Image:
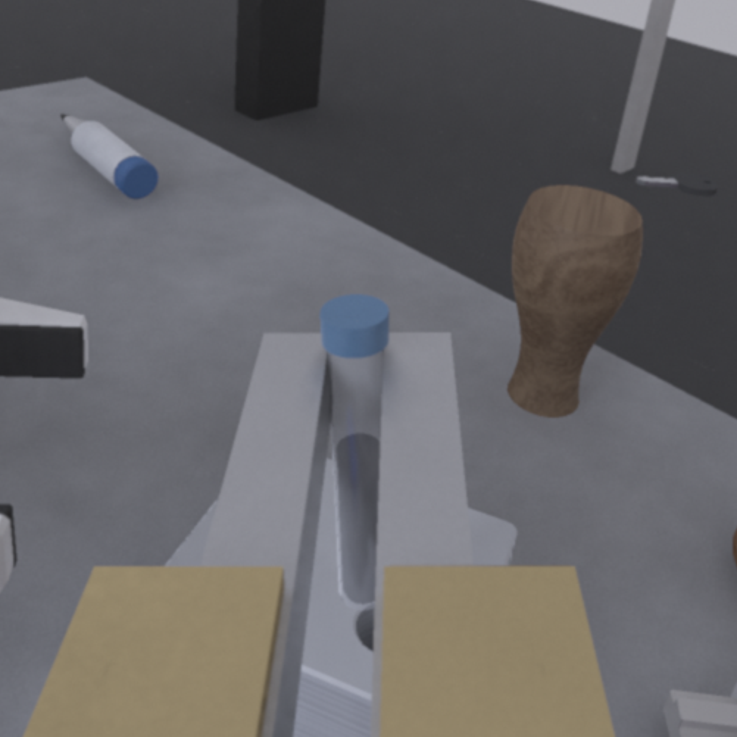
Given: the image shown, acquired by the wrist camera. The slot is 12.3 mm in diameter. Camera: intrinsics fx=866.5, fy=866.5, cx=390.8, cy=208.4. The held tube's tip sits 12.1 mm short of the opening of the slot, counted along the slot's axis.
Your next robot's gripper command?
Swing the held tube's top 7° right, pivoting on its lower end. Move the held tube 5 mm right and 3 mm to the far side. Then slide it straight in.
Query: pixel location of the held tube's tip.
(363, 592)
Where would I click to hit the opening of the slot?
(386, 625)
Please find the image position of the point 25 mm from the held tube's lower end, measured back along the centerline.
(360, 489)
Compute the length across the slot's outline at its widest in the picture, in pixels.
61
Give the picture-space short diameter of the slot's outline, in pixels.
52
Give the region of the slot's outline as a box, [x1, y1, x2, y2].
[355, 599, 416, 652]
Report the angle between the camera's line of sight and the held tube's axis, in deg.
43
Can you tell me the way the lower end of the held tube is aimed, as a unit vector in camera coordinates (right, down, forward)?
[0.01, 0.92, 0.40]
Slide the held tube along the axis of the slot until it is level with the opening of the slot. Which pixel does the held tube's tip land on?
(357, 635)
